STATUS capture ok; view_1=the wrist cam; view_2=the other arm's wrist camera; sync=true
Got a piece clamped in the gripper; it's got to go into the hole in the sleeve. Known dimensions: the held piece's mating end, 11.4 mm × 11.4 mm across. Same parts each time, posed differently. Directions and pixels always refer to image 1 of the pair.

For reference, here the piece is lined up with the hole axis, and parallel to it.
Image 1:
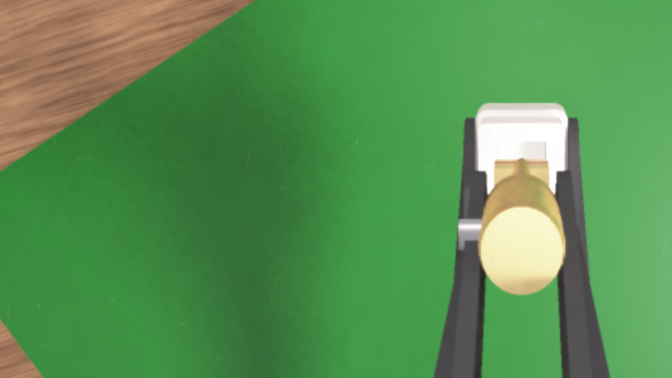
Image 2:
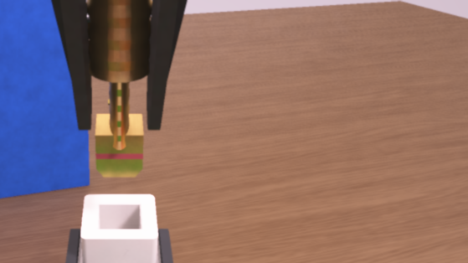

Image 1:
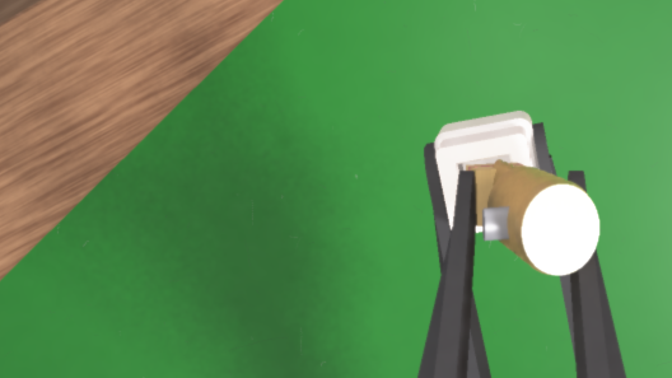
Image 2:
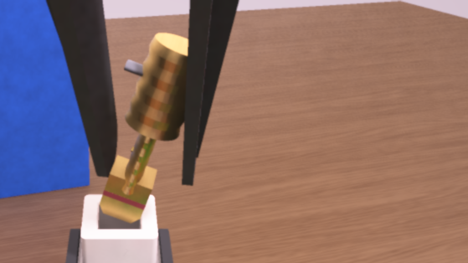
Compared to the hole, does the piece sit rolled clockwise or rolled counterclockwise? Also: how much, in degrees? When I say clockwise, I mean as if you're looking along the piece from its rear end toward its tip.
Clockwise, 10 deg
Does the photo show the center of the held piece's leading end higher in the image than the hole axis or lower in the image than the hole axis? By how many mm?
Lower, 0.1 mm
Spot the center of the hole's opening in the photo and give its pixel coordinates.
(488, 185)
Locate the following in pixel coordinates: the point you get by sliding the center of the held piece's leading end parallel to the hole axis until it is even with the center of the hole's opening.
(488, 185)

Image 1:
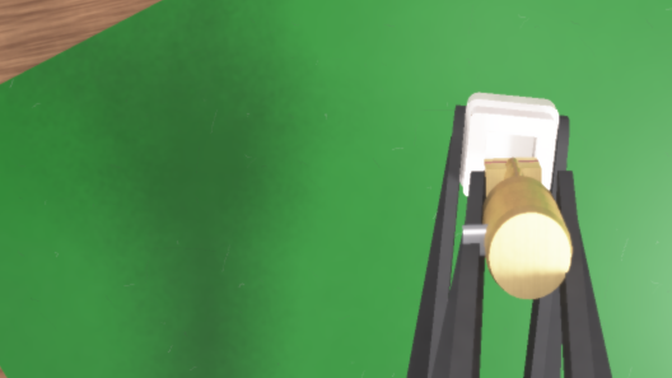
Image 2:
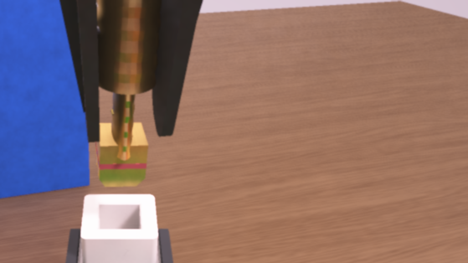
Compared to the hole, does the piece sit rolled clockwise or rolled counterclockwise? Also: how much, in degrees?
Counterclockwise, 7 deg
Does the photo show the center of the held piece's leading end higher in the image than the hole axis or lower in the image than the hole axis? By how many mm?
Lower, 1.5 mm
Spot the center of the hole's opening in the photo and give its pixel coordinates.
(509, 158)
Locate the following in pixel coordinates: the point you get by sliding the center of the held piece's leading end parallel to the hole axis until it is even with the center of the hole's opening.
(508, 165)

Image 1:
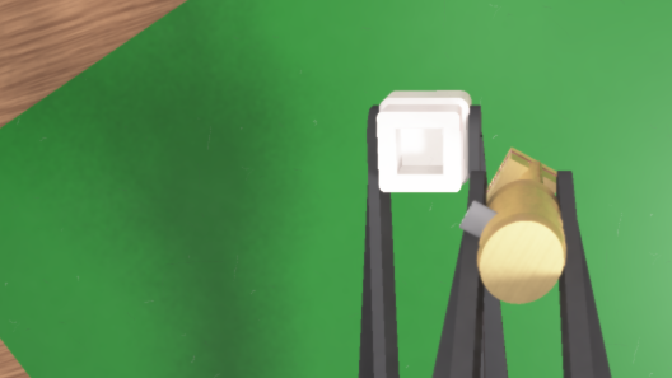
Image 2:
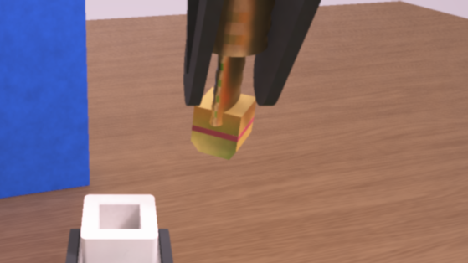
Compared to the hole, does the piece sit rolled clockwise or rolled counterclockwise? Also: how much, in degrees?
Clockwise, 29 deg
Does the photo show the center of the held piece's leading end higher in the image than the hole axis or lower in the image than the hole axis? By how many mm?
Lower, 0.3 mm
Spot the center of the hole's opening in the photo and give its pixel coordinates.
(419, 152)
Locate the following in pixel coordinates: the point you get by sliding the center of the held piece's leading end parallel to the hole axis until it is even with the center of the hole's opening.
(521, 153)

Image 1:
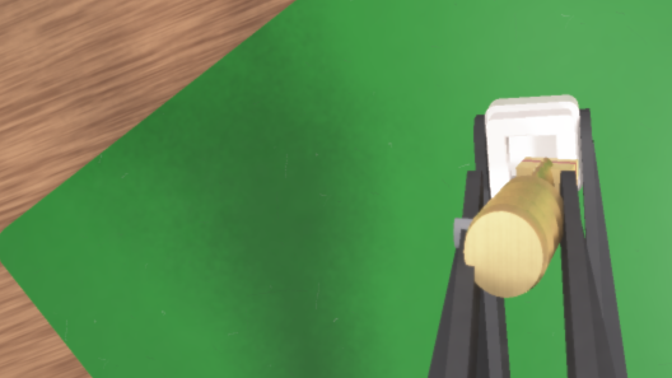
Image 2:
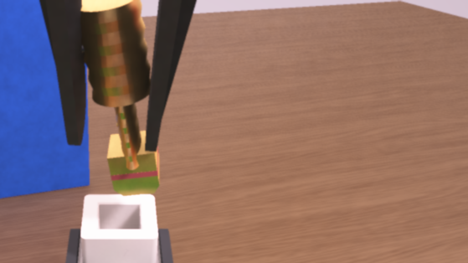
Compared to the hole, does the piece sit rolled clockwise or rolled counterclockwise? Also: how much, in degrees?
Clockwise, 4 deg
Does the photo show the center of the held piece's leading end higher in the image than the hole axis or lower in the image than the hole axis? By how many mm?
Lower, 1.6 mm
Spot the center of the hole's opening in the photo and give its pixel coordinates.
(532, 160)
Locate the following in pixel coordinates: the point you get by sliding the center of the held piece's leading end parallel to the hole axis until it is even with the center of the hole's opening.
(555, 167)
